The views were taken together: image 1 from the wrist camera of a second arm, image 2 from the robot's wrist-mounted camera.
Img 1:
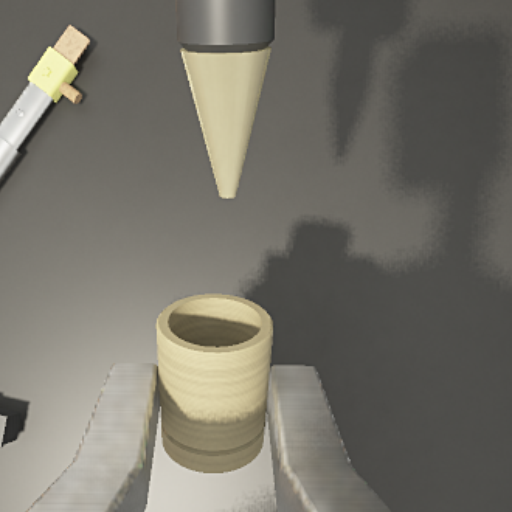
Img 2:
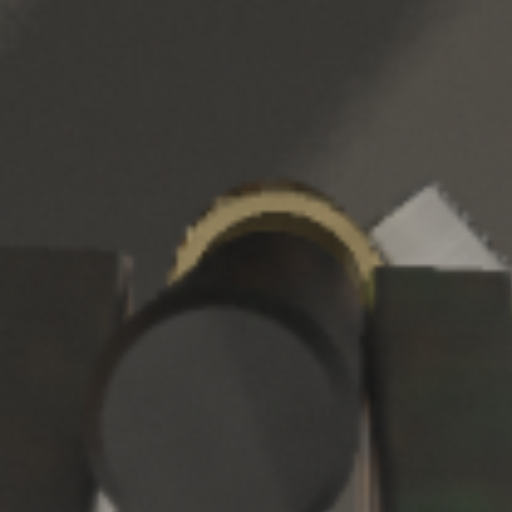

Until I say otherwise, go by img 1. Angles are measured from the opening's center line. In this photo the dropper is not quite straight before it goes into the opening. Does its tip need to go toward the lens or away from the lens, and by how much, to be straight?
Away from the lens, 2°

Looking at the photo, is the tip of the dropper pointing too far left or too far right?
It's pointing too far right.

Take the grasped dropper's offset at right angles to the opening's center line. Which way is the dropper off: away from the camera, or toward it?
away

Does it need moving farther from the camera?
No.

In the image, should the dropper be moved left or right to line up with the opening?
Left
